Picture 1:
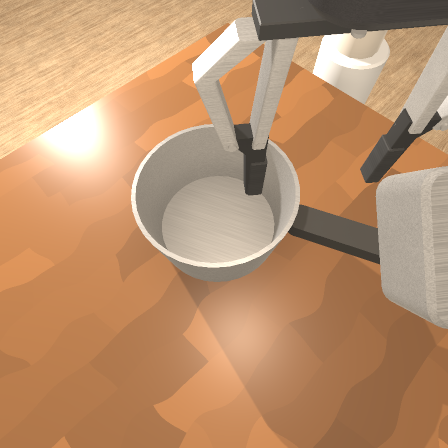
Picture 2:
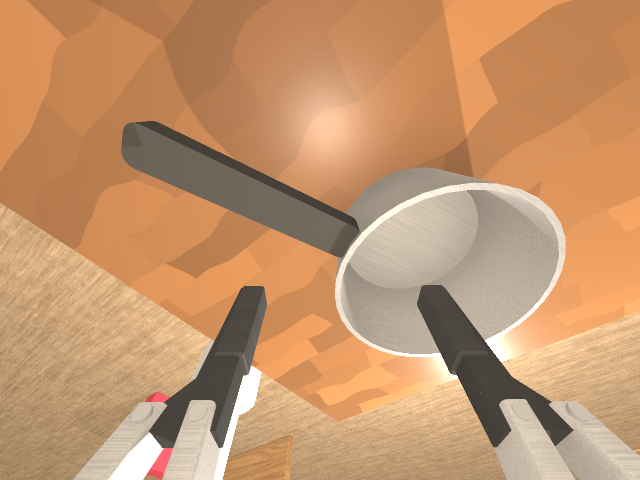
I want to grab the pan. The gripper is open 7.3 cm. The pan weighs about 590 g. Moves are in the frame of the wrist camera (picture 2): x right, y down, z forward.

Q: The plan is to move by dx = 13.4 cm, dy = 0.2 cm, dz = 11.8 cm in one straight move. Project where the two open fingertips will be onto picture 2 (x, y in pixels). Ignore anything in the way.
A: (429, 269) and (503, 268)

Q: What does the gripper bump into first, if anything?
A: The pan

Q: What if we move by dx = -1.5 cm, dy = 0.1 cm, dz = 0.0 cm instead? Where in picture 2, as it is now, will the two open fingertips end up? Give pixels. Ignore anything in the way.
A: (234, 297) and (386, 296)

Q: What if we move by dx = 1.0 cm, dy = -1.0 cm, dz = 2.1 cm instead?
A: (292, 268) and (420, 268)
